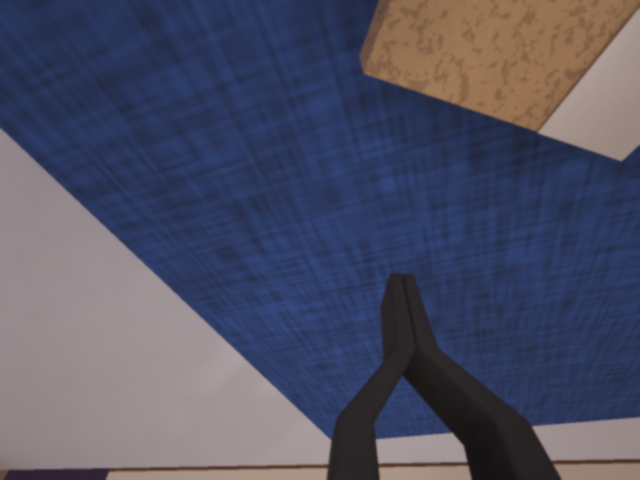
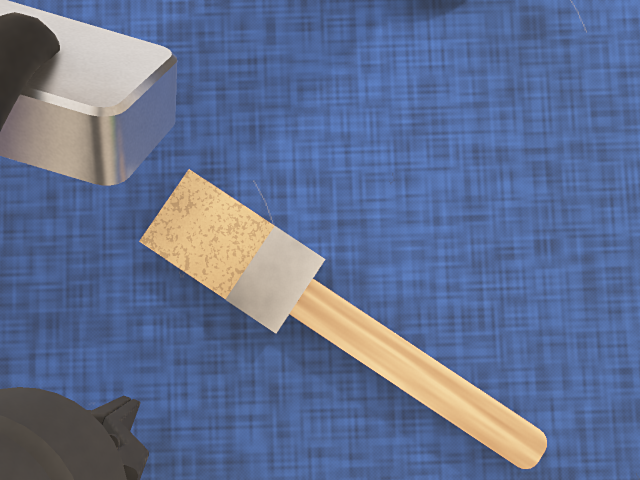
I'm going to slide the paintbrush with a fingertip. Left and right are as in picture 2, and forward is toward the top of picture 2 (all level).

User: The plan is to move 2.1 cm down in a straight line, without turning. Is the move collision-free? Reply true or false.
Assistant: false
